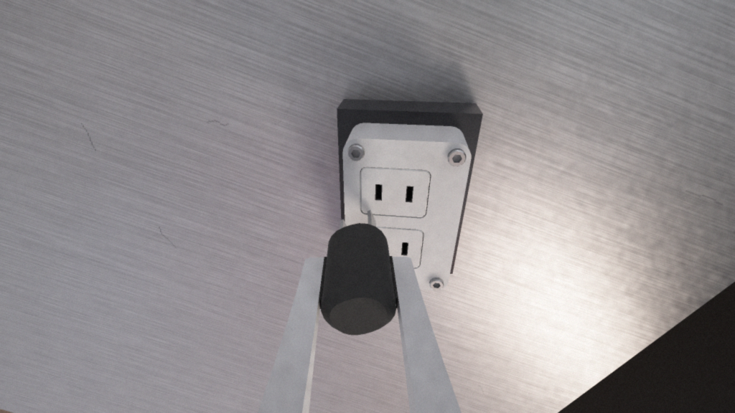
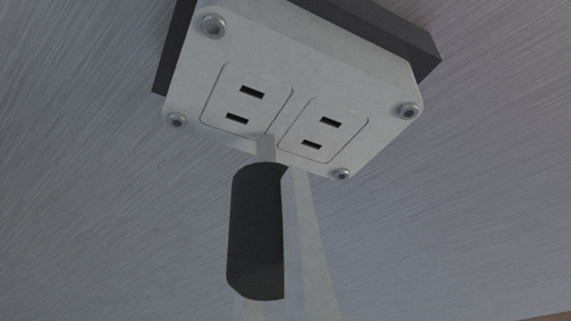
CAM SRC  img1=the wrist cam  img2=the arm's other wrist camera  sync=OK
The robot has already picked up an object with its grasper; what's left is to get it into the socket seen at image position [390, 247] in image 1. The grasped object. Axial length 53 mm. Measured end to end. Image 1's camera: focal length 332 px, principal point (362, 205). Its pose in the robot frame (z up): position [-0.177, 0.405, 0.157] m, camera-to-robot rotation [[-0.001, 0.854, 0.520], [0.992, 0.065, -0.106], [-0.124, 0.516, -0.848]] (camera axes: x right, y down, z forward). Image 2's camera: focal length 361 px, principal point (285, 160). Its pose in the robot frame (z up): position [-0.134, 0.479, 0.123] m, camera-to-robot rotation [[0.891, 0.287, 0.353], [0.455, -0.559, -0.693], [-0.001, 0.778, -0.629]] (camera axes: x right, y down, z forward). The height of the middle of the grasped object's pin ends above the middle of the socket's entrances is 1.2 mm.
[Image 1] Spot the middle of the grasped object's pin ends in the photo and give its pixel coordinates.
(357, 220)
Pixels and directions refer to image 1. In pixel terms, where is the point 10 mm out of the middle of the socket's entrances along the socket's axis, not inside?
(389, 262)
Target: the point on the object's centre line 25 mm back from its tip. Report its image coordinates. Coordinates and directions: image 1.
(358, 257)
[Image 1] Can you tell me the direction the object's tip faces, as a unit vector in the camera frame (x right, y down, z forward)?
[-0.02, -0.52, 0.86]
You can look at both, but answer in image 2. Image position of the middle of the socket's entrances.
(320, 133)
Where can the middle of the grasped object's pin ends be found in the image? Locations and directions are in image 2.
(264, 148)
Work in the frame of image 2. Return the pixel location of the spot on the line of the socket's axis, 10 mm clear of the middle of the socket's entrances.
(322, 156)
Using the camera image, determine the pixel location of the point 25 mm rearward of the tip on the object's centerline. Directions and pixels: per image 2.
(265, 202)
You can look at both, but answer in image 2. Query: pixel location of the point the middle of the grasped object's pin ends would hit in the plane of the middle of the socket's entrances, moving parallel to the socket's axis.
(264, 146)
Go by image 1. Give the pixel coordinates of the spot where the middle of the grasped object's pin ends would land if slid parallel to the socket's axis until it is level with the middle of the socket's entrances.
(358, 218)
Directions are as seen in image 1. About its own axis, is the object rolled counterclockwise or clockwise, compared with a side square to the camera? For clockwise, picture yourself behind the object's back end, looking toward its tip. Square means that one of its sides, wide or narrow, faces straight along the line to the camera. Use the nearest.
counterclockwise
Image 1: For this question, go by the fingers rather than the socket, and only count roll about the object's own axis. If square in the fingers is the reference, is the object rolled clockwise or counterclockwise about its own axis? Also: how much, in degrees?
22 degrees counterclockwise
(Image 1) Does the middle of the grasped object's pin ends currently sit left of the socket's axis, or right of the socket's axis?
left
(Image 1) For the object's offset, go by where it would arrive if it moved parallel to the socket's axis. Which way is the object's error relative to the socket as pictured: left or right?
Left
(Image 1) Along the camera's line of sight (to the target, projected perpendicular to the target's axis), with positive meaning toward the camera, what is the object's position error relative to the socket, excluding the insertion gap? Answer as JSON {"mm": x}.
{"mm": 13}
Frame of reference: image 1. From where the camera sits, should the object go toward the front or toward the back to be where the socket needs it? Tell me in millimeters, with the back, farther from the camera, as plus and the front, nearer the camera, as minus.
+13 mm
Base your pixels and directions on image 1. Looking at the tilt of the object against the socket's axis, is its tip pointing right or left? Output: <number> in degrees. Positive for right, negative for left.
-8
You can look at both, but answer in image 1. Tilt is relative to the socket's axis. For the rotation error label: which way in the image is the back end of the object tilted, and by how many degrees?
Right, 8°
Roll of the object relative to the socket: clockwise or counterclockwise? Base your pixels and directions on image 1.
counterclockwise
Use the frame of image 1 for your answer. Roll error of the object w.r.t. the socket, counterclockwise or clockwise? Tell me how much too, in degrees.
22 degrees counterclockwise
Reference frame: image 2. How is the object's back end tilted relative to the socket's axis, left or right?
right
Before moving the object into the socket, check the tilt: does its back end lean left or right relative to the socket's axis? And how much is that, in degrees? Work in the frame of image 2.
4 degrees right
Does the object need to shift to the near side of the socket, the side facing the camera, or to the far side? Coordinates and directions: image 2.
near
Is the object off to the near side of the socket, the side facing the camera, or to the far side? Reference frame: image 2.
far
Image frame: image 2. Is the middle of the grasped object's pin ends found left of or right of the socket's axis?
left
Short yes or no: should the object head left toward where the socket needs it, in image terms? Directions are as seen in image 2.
No
